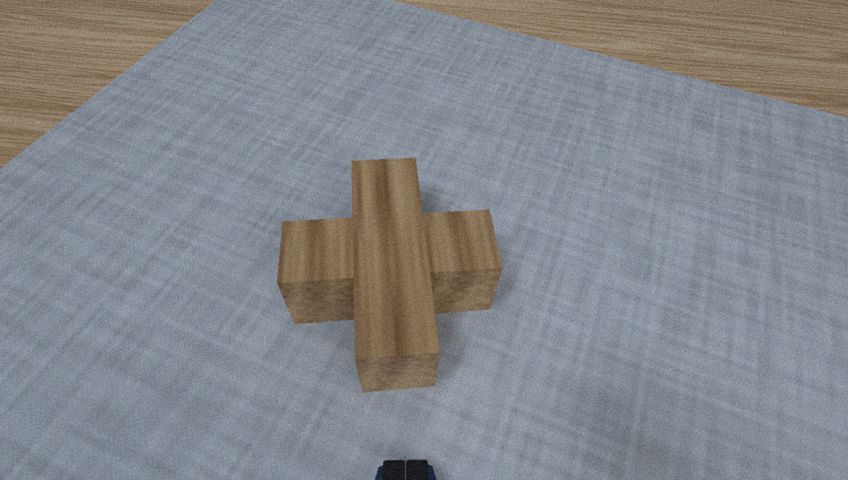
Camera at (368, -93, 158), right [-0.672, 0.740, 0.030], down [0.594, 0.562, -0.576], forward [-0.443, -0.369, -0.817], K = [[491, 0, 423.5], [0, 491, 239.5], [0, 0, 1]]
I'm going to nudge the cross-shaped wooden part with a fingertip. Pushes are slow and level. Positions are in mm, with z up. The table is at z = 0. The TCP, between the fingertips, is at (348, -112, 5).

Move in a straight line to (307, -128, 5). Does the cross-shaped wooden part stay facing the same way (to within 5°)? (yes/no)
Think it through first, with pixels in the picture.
The push goes from (405, 469) to (453, 337).
In the picture, it goes mostly up.
The center of mass is at (390, 267). Projected to the push's height, it's at (391, 281).
The push's line passes right of the center of mass.
Pushing up, right of the center of mass, turns it counterclockwise.
Answer: no

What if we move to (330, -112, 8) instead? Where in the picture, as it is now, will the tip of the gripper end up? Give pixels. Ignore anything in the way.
(446, 419)
